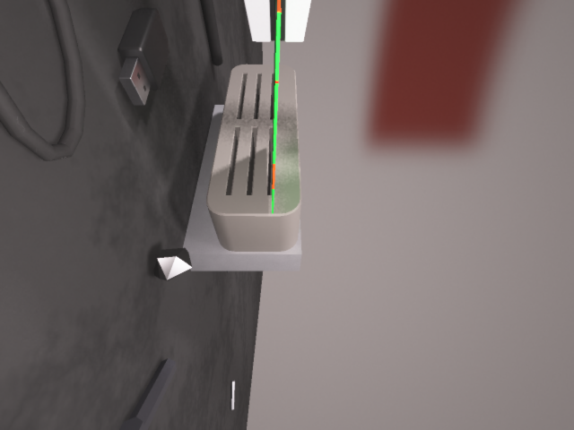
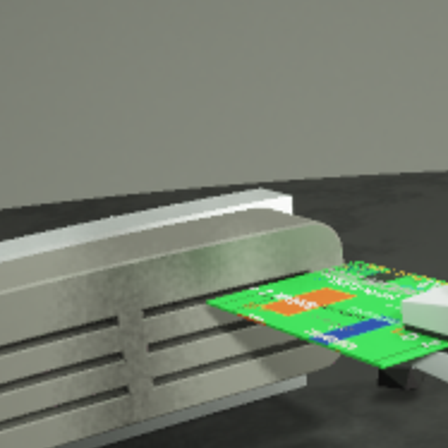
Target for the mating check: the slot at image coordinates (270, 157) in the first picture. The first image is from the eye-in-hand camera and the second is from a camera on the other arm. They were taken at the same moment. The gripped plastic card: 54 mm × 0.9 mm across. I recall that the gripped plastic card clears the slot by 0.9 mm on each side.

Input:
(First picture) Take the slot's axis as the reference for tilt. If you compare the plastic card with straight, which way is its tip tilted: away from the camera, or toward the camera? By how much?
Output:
Away from the camera, 4 degrees
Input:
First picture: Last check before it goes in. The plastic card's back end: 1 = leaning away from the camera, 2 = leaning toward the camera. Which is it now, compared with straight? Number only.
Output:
2
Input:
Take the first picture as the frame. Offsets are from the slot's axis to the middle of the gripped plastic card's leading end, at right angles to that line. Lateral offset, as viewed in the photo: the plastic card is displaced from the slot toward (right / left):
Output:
Right
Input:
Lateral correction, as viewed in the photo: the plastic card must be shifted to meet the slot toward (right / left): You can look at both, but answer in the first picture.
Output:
Left
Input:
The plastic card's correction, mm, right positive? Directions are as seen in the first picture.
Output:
-0.9 mm
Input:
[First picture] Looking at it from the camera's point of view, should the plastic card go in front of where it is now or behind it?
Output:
behind
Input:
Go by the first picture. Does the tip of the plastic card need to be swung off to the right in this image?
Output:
Yes.
